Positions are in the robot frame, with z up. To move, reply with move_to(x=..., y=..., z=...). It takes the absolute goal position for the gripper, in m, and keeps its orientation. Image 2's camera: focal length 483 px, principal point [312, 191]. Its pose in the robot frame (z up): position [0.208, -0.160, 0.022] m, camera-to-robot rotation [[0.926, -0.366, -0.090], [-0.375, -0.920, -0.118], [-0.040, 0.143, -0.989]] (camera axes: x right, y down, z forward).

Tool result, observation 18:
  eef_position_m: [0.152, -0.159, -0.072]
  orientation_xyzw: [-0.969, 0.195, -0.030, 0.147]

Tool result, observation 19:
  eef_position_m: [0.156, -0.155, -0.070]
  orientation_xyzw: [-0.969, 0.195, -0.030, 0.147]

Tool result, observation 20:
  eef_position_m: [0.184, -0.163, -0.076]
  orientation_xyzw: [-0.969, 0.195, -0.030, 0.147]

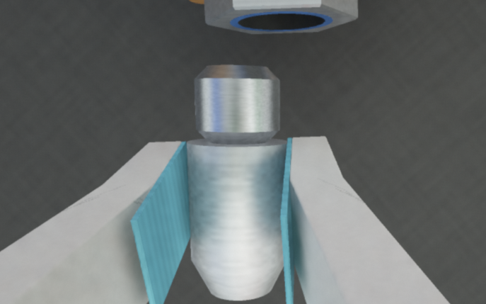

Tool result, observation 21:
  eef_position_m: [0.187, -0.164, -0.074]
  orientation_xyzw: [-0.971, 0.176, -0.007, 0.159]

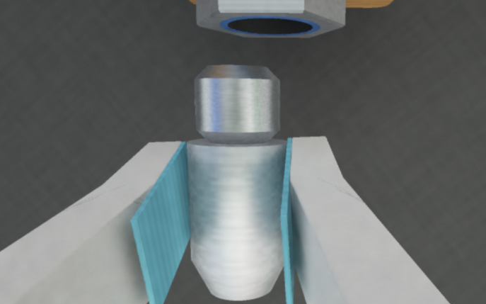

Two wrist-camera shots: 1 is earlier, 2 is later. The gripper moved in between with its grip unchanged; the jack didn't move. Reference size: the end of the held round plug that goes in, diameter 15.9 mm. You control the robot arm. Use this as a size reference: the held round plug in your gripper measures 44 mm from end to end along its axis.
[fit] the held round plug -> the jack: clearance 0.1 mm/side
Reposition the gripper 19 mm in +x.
move_to(x=0.206, y=-0.164, z=-0.074)
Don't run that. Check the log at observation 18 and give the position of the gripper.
[0.152, -0.159, -0.072]
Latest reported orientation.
[-0.971, 0.176, -0.007, 0.159]
